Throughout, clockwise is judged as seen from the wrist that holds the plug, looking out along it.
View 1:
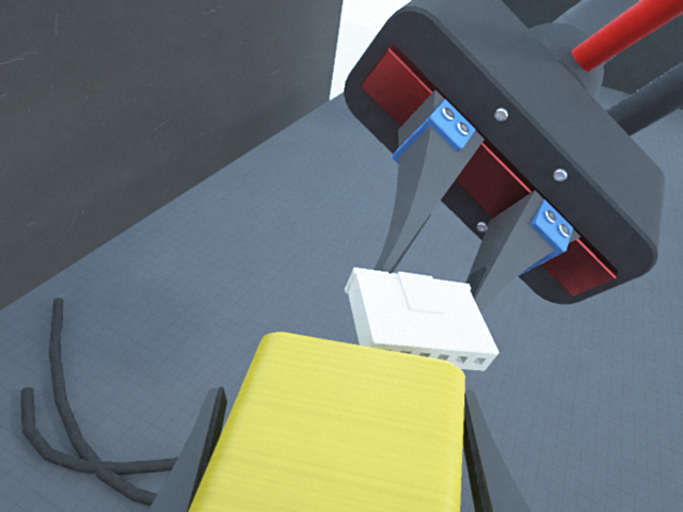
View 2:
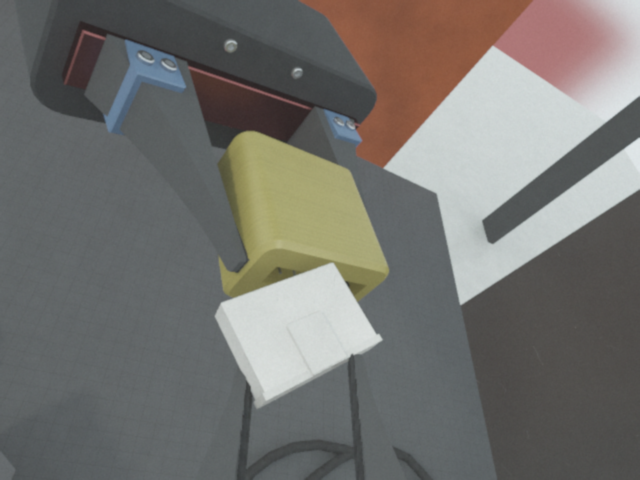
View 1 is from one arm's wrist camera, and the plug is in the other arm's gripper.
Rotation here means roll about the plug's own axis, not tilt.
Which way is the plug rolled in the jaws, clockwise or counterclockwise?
clockwise
